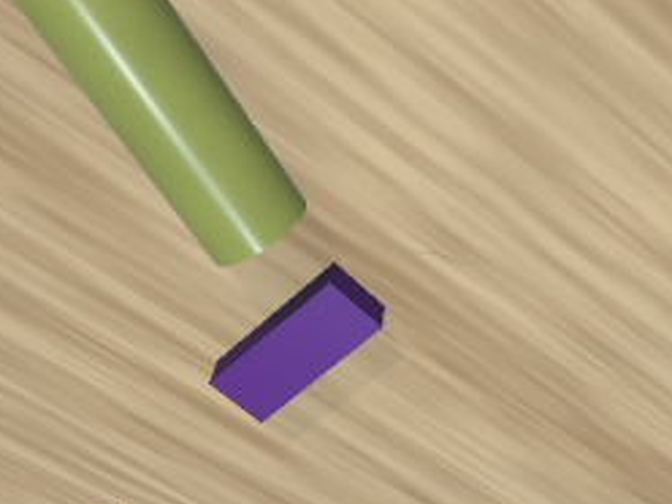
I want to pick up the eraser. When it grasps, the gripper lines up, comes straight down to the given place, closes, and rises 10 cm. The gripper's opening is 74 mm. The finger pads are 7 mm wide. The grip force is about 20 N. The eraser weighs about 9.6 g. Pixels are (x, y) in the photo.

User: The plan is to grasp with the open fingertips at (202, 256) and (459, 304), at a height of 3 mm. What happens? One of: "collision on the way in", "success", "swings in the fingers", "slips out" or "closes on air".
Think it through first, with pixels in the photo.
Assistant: Way in: clear.
The fingers overlap it by 8 mm from their tips.
They meet a corner or a slope.
That's too steep for friction to hold.
Answer: slips out
